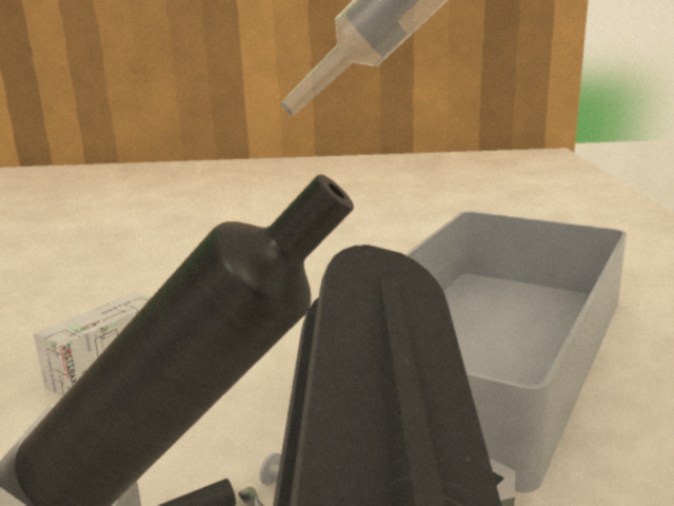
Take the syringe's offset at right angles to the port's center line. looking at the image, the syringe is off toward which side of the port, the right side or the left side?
the left side

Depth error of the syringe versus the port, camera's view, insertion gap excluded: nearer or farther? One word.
nearer

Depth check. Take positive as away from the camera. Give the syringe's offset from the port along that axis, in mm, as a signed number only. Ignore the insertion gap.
-11.5

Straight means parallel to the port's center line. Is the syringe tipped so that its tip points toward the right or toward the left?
Its tip points toward the left.

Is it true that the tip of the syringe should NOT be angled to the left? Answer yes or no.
yes

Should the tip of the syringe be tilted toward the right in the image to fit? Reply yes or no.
yes
